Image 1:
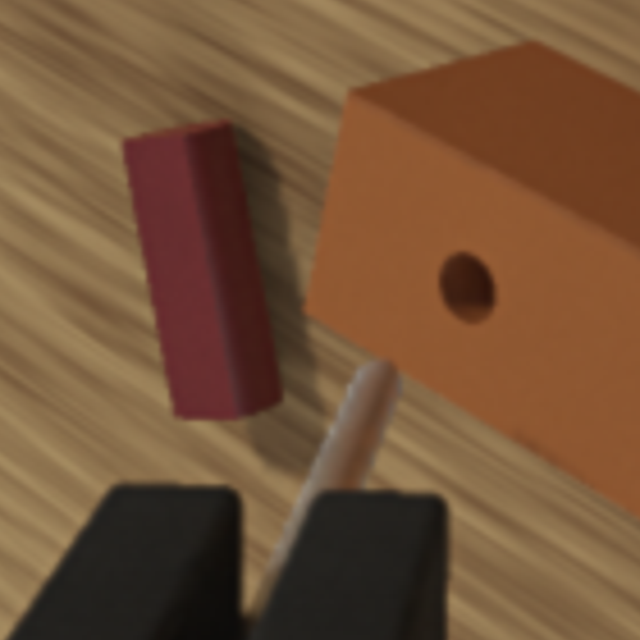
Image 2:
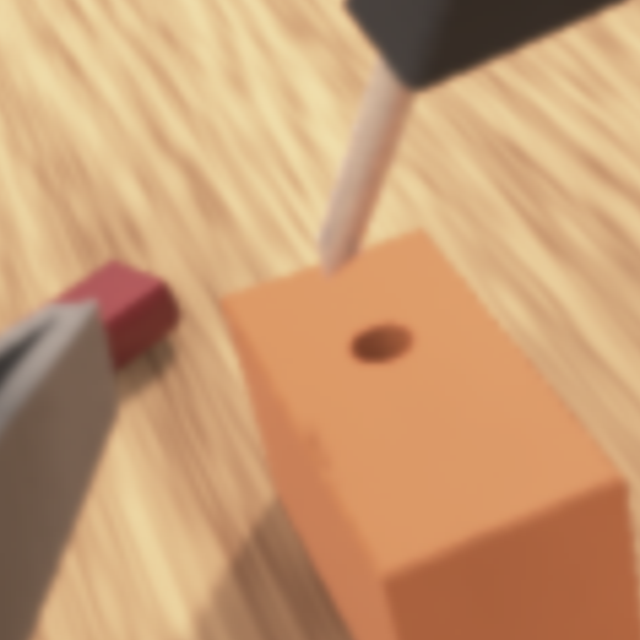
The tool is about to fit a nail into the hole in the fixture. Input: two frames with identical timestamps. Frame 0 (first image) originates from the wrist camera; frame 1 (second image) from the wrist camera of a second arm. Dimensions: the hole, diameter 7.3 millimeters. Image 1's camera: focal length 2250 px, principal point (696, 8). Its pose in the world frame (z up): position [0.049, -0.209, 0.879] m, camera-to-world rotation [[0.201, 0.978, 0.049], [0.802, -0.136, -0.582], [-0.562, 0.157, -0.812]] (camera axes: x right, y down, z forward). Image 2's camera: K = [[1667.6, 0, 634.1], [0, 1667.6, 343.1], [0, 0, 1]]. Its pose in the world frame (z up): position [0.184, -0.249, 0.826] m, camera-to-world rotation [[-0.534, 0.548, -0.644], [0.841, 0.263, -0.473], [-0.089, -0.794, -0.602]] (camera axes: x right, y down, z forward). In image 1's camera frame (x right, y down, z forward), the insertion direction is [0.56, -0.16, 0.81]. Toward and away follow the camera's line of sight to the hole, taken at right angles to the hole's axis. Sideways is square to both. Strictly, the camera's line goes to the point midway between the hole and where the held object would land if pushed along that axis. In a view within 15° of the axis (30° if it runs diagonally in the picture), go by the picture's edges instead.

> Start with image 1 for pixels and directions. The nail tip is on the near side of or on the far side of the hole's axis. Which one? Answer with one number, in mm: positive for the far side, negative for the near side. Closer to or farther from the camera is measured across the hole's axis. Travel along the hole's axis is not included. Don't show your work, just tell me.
2.4
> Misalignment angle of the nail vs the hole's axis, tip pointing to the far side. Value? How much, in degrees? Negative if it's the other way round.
31.4
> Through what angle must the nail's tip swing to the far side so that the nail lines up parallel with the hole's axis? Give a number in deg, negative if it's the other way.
-31.4
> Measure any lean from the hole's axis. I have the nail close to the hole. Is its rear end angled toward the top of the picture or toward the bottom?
Bottom
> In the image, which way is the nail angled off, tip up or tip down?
Tip up
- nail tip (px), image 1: (388, 361)
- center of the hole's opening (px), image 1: (467, 288)
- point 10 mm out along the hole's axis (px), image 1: (398, 315)
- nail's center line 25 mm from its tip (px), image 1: (346, 459)
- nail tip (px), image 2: (327, 277)
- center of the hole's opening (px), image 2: (382, 343)
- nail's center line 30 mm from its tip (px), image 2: (384, 114)
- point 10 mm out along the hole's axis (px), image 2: (364, 268)
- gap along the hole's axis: 10.9 mm
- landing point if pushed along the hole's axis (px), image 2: (347, 360)
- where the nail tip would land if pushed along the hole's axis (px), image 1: (464, 329)
